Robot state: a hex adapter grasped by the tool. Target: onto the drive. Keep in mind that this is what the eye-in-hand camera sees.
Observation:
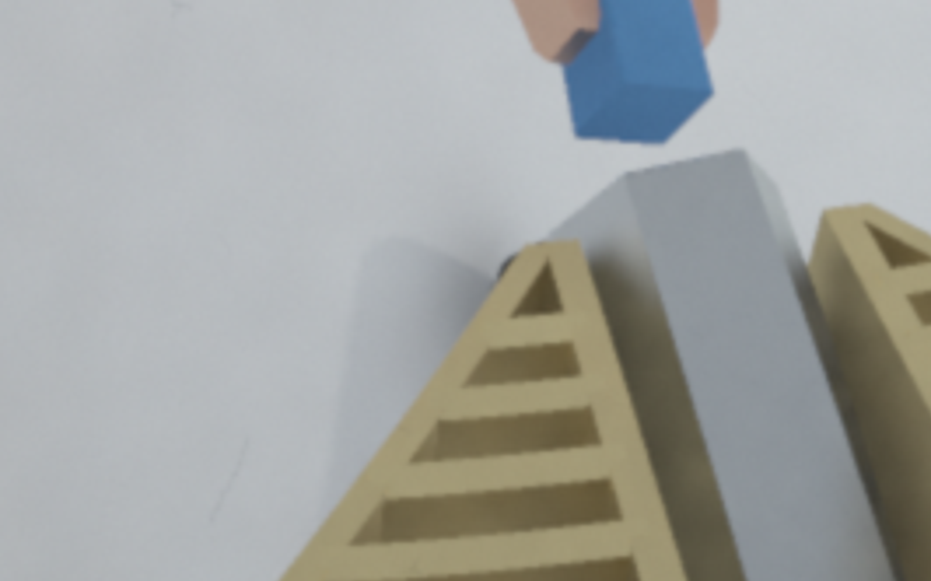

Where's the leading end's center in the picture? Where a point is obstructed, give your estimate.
x=663, y=207
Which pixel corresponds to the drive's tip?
x=644, y=115
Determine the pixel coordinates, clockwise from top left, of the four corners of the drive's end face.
x=623, y=81, x=718, y=91, x=663, y=146, x=571, y=138
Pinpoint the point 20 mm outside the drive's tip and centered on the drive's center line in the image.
x=687, y=323
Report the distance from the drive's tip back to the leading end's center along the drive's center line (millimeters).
9
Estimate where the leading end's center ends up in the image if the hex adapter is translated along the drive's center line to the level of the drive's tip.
x=644, y=115
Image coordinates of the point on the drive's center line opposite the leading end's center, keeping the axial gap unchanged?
x=663, y=207
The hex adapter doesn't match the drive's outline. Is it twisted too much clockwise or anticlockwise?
anticlockwise
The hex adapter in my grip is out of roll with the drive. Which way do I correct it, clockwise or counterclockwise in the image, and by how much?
Clockwise, by 20°.
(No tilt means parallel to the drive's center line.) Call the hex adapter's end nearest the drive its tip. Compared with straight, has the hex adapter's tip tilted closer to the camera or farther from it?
Closer to the camera.
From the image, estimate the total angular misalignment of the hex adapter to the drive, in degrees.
6
